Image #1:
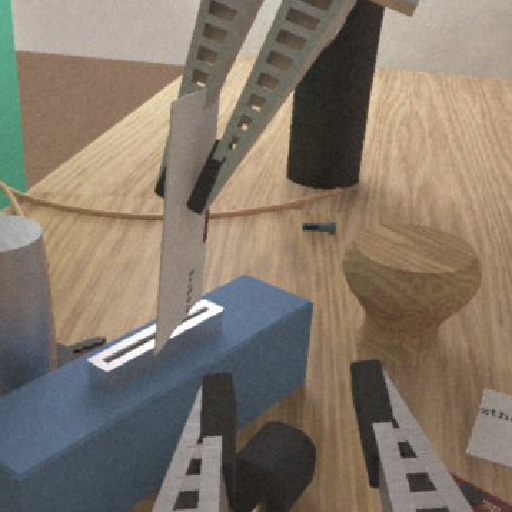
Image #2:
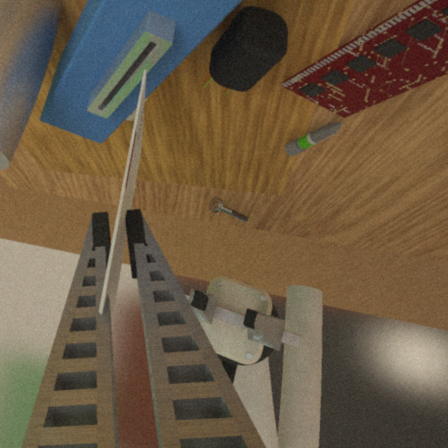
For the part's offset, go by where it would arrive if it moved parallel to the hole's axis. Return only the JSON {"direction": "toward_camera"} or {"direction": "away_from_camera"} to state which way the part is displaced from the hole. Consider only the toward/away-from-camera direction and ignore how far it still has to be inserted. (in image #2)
{"direction": "away_from_camera"}
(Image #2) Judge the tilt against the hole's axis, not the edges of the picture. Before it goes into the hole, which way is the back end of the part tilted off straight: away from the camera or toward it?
The back end is tilted 5.3° toward the camera.
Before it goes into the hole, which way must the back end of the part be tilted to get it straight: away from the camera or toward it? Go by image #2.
The back end must be tilted 5.3° away from the camera.
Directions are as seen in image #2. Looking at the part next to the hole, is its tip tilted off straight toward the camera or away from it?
Its tip is tilted off away from the camera.
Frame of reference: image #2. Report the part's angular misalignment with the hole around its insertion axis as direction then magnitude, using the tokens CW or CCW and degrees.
CCW 25.0
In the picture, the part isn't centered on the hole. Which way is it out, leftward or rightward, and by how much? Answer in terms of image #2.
Rightward, 11 mm
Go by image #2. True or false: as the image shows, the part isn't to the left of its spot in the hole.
True
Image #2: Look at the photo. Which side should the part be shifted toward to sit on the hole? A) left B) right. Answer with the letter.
A
